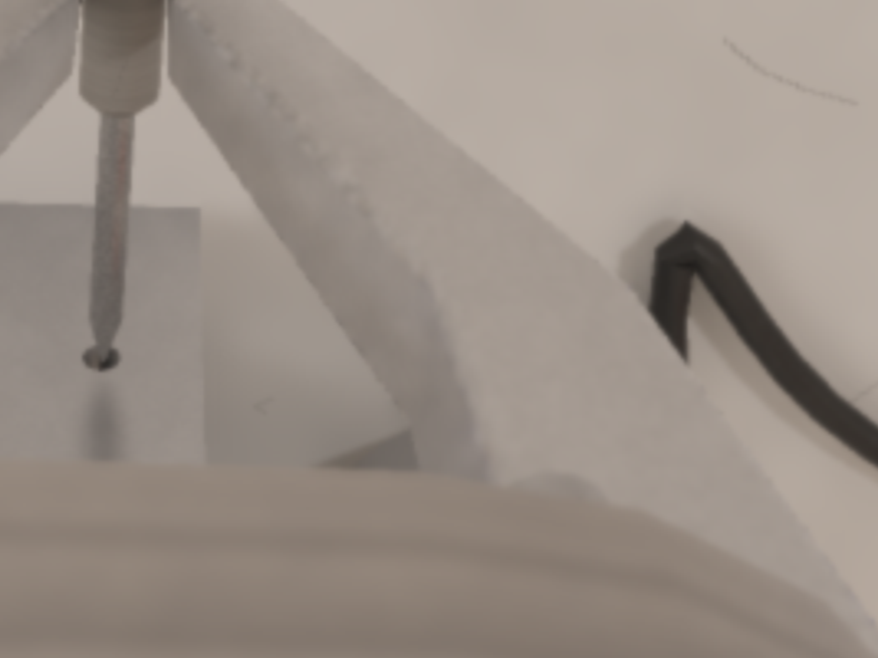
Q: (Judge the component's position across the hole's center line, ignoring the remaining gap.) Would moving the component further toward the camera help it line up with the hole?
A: No
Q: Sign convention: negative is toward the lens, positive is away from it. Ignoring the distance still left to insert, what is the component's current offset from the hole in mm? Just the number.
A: -2.3
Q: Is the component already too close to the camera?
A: Yes
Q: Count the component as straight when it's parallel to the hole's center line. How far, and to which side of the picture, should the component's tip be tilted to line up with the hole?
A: 2° to the right
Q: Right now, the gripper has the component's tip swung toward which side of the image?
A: Left
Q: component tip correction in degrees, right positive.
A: 2
